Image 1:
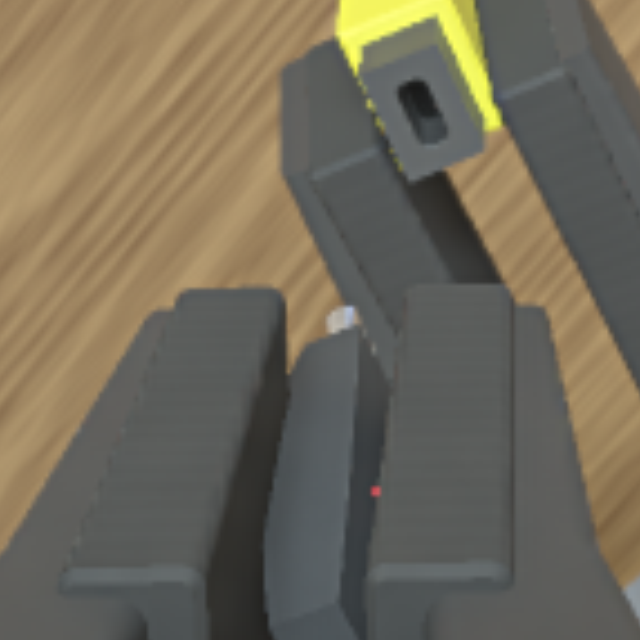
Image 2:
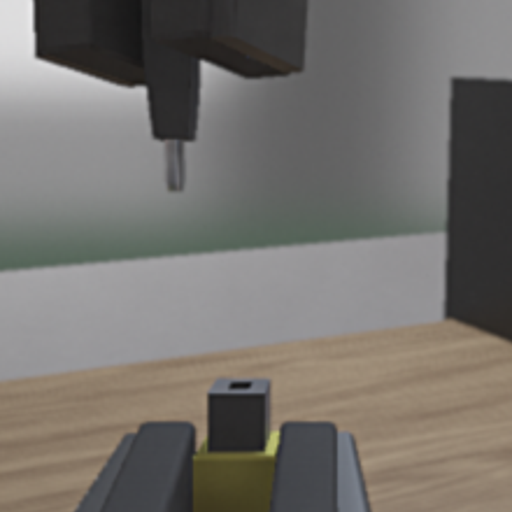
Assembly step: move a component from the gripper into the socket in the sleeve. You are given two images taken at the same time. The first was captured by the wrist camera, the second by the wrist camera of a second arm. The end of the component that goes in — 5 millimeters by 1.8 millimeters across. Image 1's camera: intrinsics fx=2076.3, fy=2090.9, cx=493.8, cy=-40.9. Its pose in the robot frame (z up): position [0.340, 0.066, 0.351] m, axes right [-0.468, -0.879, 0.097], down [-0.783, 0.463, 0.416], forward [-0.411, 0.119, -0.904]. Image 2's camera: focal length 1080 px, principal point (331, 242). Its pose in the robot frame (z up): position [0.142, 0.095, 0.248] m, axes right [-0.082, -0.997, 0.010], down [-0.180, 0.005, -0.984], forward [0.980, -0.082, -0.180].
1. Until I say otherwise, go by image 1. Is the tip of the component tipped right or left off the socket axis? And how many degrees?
0°

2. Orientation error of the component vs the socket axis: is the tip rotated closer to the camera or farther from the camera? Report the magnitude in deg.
1° closer

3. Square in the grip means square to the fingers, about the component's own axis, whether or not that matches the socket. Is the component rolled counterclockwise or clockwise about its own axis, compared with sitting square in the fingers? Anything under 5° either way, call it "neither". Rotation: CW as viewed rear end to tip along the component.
Counterclockwise

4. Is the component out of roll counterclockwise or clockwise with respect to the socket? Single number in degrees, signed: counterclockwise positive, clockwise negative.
-1

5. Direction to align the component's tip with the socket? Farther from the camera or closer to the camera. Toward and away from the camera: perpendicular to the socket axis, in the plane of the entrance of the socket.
Closer

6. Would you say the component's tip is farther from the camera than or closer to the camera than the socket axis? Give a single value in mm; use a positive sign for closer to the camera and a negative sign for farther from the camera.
-6.9

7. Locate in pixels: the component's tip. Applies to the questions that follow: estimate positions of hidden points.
(354, 329)

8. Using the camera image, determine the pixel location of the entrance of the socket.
(422, 113)

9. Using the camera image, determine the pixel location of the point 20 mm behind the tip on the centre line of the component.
(341, 490)

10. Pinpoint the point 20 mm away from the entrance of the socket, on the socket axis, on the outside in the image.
(421, 221)

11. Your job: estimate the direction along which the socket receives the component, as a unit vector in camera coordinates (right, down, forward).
[-0.03, -0.30, 0.95]

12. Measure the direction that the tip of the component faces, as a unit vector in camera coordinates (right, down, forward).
[-0.02, -0.31, 0.95]

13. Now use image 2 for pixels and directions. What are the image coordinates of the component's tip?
(175, 192)

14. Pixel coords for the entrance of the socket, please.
(240, 385)

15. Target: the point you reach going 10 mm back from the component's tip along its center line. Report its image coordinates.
(174, 104)

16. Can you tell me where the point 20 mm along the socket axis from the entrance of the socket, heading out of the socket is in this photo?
(239, 218)

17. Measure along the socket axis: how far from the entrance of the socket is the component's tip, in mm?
23.1 mm

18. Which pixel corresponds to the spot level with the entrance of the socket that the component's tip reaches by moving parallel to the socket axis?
(177, 391)

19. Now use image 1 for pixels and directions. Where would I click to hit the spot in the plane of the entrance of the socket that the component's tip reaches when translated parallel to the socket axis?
(364, 192)

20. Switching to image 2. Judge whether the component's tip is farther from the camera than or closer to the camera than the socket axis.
Closer

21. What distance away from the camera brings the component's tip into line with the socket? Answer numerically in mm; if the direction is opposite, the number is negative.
3.3
